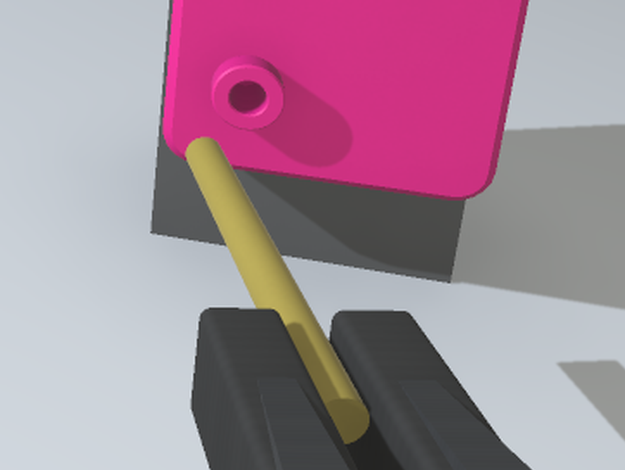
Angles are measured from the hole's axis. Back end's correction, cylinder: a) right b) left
b
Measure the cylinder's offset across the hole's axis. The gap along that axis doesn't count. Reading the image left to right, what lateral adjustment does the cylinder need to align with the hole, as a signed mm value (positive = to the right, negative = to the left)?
+8.0 mm
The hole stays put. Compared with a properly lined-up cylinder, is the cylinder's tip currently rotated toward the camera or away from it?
The tip is rotated 2° toward the camera.
